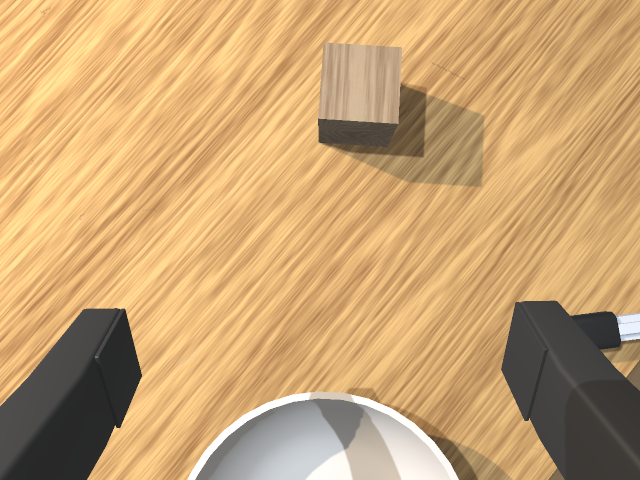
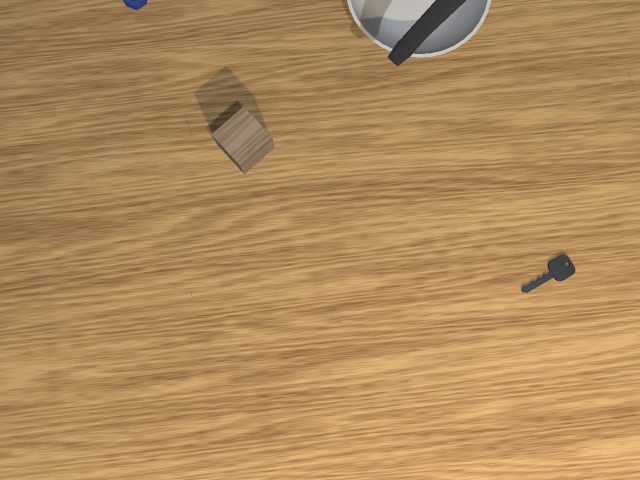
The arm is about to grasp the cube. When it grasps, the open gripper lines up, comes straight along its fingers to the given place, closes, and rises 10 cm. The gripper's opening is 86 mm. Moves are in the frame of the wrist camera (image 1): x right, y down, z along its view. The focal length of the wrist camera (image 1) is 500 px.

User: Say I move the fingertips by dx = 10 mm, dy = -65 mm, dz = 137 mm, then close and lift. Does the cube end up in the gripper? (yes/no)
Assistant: no
